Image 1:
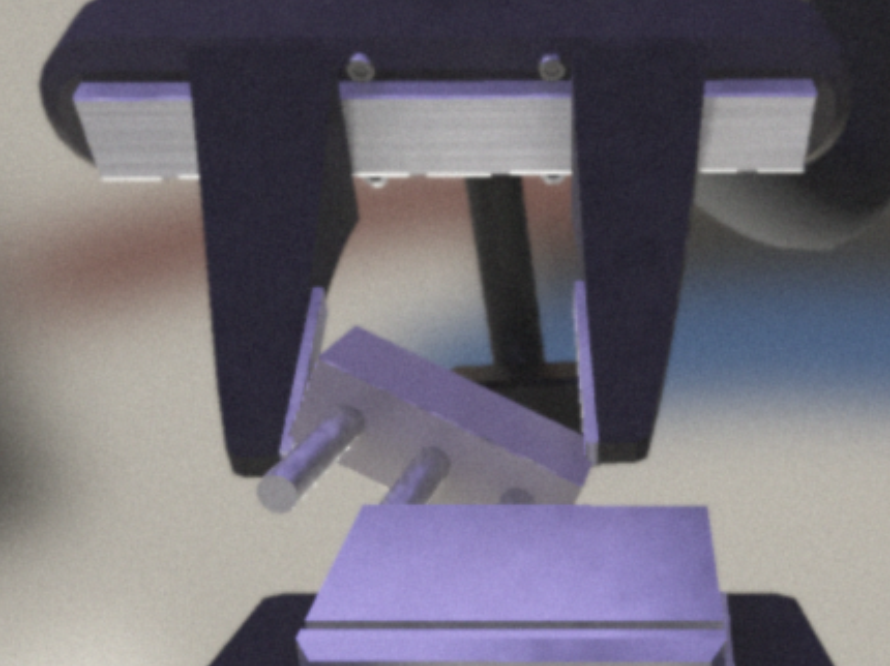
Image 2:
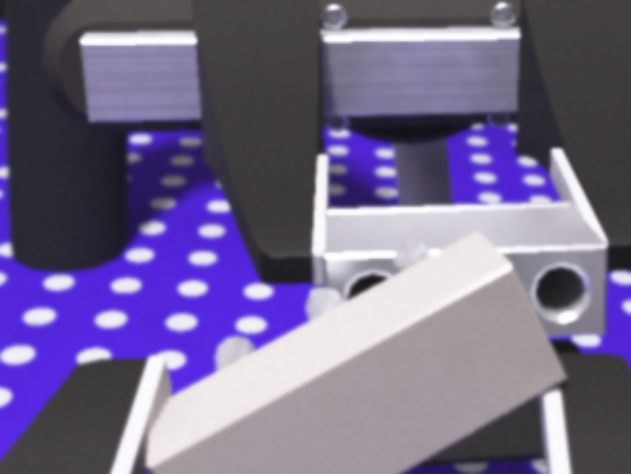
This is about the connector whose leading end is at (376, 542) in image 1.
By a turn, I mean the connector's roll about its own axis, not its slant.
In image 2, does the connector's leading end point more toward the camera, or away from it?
away
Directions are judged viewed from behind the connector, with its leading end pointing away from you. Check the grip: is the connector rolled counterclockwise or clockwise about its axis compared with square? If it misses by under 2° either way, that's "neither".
counterclockwise
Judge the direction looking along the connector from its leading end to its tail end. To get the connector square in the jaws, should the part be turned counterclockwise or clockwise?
counterclockwise
